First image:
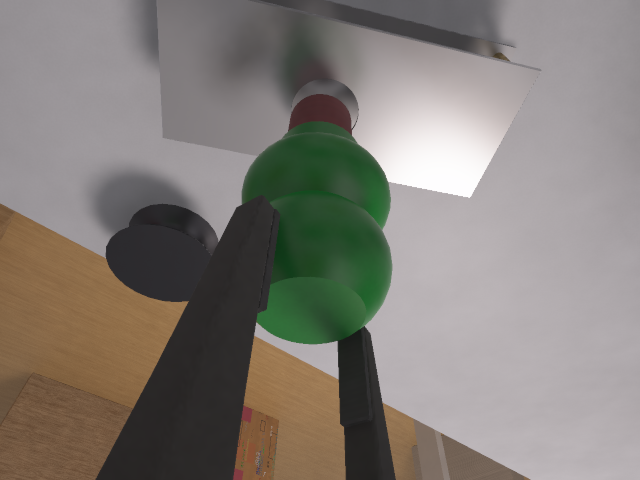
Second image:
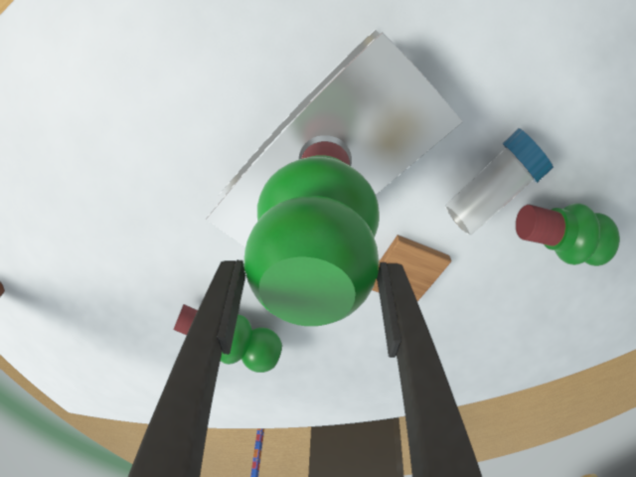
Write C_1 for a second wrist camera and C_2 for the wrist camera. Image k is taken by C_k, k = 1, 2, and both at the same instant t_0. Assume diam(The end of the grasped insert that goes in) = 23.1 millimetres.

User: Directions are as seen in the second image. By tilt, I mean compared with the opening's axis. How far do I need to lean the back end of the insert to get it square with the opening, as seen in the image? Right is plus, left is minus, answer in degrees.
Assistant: 2°
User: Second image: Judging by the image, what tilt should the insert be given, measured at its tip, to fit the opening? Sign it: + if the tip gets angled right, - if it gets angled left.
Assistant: -2°
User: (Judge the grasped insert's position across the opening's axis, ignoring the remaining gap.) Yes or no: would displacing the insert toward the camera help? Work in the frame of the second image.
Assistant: No
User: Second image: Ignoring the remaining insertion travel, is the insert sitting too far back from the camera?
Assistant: No.
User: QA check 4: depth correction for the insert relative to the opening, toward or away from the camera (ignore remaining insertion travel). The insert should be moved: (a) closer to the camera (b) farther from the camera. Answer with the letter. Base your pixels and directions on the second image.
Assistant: b
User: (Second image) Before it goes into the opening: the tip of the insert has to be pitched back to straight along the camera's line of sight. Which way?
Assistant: Toward the lens
